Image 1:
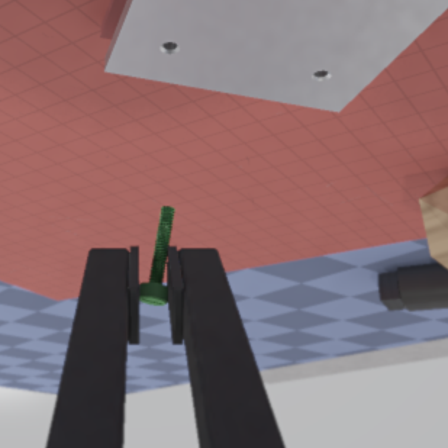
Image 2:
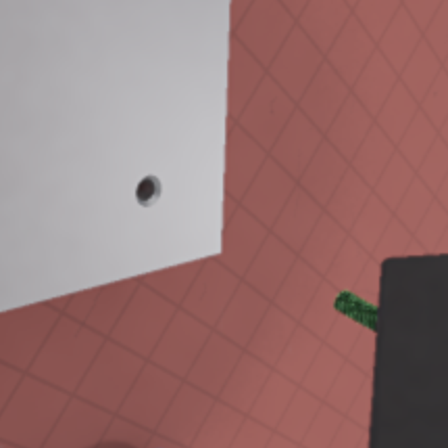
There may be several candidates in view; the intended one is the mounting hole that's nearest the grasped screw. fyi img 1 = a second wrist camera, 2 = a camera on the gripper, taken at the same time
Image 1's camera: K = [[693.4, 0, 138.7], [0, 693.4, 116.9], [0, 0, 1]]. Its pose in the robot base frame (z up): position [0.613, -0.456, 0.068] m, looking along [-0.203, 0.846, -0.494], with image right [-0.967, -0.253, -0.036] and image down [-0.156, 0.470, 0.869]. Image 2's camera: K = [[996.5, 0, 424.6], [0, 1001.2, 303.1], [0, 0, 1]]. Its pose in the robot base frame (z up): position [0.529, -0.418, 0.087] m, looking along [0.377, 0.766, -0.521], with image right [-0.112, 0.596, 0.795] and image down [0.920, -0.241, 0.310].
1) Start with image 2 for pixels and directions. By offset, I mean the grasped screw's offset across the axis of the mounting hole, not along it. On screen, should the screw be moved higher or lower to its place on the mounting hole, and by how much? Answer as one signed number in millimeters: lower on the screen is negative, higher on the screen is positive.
+4.0 mm
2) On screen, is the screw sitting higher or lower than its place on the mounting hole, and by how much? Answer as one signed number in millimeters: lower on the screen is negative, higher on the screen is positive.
-4.0 mm
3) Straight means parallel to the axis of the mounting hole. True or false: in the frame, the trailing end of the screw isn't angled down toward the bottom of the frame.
False
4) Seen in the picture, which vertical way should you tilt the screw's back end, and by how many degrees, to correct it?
Up, 6.0°
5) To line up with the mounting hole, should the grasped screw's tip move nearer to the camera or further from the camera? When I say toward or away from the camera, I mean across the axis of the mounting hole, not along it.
Further
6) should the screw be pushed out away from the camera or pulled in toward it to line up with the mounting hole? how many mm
pushed out away from the camera, 4.6 mm
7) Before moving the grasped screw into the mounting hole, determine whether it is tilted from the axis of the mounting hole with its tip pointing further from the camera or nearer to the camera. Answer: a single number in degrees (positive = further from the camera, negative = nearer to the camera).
-5.5
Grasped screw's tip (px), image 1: [168, 208]
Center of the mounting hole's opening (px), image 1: [170, 48]
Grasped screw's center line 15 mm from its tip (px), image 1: [156, 280]
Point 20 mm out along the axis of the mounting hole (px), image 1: [168, 120]
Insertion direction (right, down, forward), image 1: [0.04, -0.87, 0.49]
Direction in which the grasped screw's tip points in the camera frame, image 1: [0.18, -0.86, 0.49]
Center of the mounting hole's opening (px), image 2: [148, 191]
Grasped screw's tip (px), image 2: [340, 299]
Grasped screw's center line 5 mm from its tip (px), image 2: [372, 317]
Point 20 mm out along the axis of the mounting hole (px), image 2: [241, 227]
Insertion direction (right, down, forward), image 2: [-0.80, -0.31, 0.52]
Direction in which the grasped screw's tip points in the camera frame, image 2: [-0.79, -0.42, 0.44]
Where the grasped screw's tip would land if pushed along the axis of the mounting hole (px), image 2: [116, 207]
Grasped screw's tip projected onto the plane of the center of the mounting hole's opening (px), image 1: [171, 33]
